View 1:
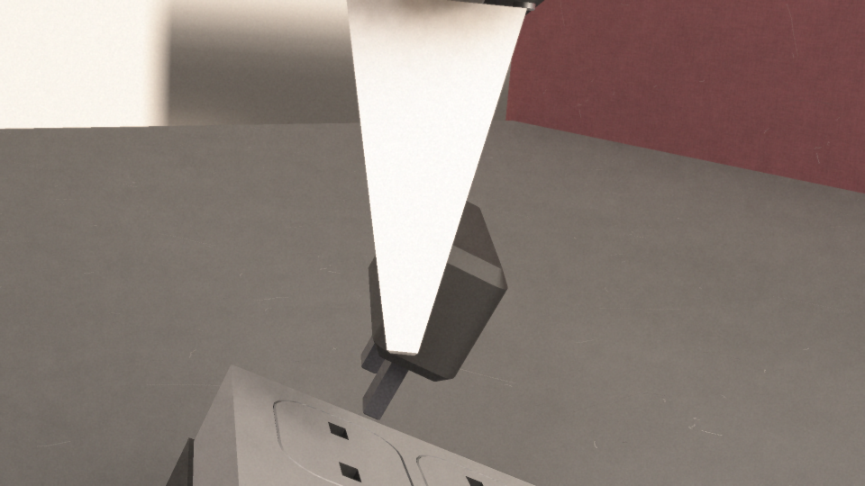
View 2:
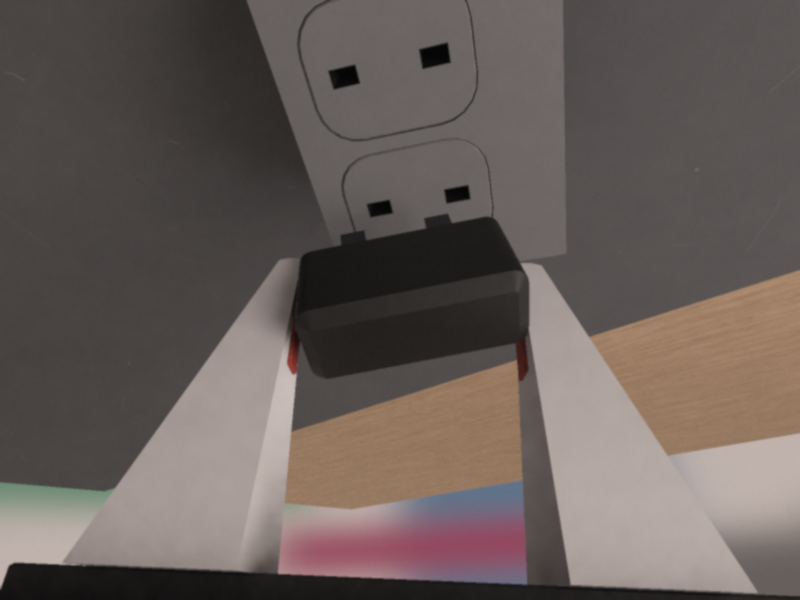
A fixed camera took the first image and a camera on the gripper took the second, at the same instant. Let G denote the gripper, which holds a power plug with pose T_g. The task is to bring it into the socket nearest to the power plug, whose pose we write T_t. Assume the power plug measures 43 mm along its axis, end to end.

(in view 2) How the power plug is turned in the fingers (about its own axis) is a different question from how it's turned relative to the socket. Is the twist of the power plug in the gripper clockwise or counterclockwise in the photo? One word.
counterclockwise
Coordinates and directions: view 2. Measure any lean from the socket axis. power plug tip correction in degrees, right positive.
8
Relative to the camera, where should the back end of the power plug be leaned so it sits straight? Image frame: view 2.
Away from the camera
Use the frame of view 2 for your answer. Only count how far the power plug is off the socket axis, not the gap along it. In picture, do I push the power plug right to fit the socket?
Yes
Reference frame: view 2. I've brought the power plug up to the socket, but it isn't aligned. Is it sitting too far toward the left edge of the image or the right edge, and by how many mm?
The left edge, 5.9 mm
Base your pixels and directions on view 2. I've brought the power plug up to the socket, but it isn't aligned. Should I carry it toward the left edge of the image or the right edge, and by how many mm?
The right edge, 5.9 mm
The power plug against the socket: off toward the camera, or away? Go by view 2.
away
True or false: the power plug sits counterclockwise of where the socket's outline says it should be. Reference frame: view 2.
False.
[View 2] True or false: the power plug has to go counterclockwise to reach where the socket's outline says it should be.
True.
